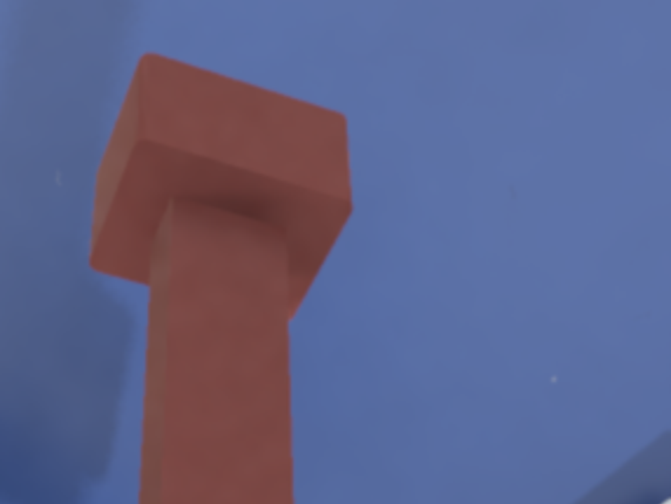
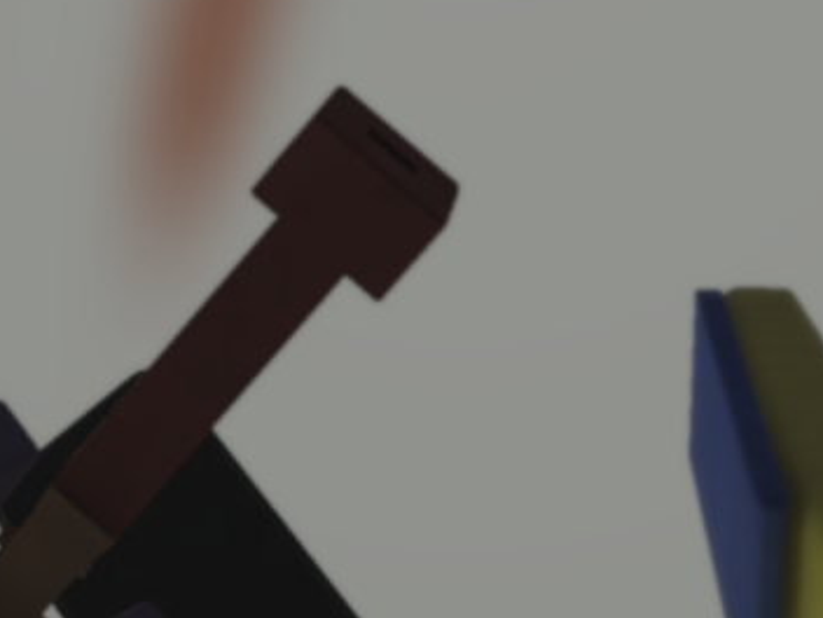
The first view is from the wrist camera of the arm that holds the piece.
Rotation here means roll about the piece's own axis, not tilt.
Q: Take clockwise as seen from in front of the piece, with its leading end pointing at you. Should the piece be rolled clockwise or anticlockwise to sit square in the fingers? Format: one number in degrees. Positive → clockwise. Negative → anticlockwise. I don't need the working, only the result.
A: 19.8
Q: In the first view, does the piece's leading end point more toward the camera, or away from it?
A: Away
